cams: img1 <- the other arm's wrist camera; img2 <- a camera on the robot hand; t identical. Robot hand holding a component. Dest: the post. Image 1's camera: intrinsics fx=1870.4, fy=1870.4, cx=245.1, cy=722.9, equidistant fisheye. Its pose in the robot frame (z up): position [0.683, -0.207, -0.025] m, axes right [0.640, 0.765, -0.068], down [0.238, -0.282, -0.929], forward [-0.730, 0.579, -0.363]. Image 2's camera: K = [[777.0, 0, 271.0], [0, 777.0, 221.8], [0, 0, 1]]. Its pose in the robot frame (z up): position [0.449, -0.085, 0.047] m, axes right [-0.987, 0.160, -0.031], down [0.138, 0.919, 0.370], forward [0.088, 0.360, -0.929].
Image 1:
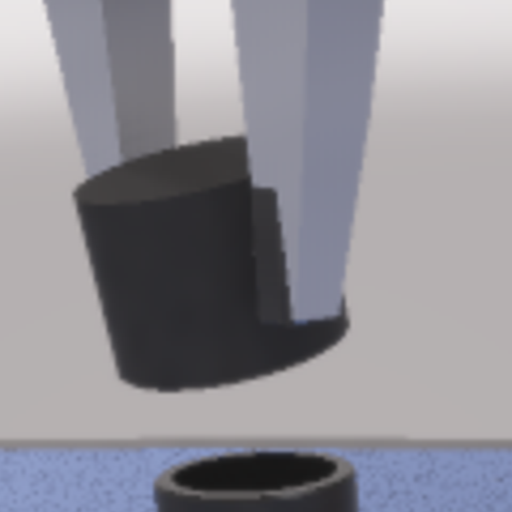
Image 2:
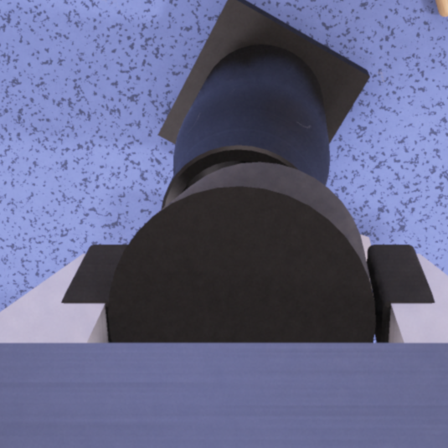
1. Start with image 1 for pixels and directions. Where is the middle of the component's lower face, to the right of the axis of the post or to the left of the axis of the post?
Left
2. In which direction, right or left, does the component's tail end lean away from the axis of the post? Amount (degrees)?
8° left
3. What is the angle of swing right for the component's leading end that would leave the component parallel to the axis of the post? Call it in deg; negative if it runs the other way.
-8
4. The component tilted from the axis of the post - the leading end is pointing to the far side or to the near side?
Far side
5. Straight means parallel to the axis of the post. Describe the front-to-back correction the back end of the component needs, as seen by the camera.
Leaning away from the camera
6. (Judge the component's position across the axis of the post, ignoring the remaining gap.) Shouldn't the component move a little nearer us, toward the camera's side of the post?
Yes
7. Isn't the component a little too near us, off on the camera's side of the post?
No
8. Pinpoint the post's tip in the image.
[254, 472]
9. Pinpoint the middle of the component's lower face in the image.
[233, 347]
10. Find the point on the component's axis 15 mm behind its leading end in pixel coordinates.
[212, 254]
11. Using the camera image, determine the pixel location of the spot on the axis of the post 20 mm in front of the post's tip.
[245, 343]
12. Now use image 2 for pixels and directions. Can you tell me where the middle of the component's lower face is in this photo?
[259, 267]
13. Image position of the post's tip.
[240, 224]
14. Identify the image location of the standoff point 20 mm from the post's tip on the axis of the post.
[232, 268]
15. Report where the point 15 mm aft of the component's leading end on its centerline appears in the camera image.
[250, 291]
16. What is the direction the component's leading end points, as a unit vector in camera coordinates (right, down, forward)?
[0.07, -0.19, 0.98]
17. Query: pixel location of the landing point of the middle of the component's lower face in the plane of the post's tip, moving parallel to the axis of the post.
[263, 226]
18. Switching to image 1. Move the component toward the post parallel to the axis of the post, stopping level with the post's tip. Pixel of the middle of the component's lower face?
[241, 466]
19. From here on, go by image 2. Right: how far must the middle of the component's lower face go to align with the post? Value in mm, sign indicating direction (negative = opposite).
-5
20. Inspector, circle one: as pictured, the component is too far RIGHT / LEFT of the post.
Right
